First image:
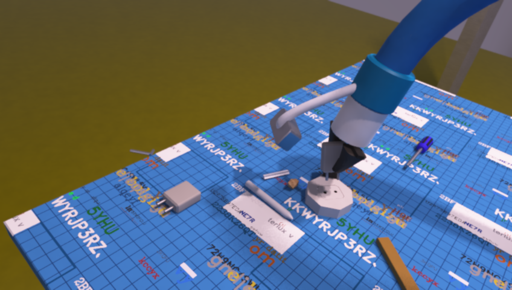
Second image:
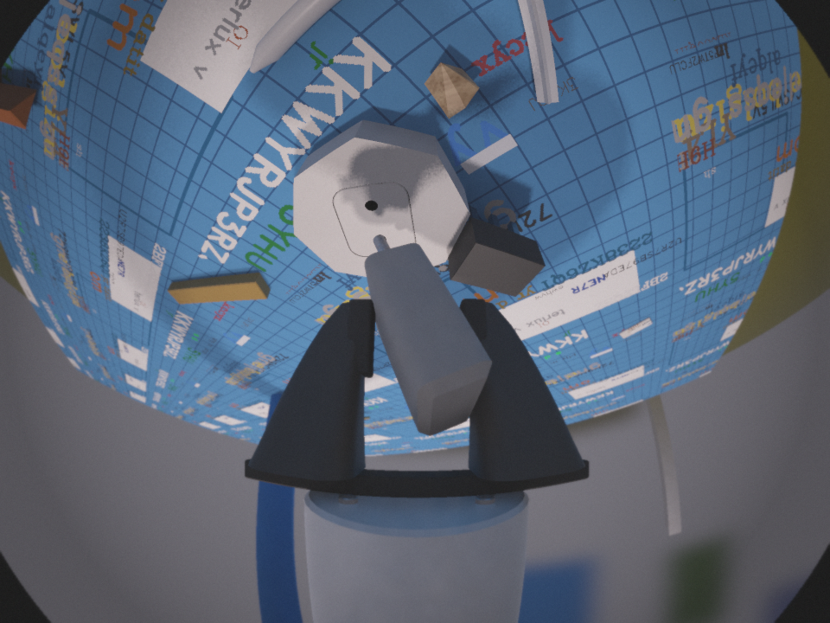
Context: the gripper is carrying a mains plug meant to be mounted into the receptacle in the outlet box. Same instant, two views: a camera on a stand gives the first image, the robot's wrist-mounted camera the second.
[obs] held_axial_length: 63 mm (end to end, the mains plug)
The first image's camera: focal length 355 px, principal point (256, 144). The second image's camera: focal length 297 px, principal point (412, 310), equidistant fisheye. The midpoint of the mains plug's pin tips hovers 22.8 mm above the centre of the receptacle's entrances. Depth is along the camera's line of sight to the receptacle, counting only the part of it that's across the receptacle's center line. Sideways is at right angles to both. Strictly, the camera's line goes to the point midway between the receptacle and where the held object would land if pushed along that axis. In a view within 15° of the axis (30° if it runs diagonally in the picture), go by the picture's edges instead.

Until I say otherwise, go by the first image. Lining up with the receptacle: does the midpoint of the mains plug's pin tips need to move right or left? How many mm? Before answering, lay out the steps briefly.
Tip at (332, 180), receptacle at (330, 192)
Gap along the axis ≈ 22.8 mm
Pushed straight in, it lands at (329, 190)
Its miss has a component of 1.8 px left
Scale that way ≈ 0.62 px/mm
Offset = 1.8 / 0.62 = 2.9 mm
Answer: 2.9 mm right
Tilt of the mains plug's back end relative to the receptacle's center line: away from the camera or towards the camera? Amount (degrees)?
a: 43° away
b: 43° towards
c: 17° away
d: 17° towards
c
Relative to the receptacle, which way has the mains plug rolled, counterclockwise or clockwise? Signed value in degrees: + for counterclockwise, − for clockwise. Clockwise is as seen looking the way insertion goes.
-6
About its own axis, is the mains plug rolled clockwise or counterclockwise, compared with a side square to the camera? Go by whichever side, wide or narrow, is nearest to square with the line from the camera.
Counterclockwise
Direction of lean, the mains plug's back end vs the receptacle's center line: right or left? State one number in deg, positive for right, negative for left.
-13
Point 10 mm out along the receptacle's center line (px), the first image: (331, 187)
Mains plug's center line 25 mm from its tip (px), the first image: (333, 165)
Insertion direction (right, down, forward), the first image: [-0.12, 0.81, 0.58]
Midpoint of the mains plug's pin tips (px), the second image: (381, 258)
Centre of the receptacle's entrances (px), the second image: (376, 223)
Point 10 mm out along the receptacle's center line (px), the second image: (373, 238)
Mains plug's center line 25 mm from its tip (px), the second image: (403, 306)
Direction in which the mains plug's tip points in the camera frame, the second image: [-0.36, -0.73, 0.59]
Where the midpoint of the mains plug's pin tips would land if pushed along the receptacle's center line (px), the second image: (385, 221)
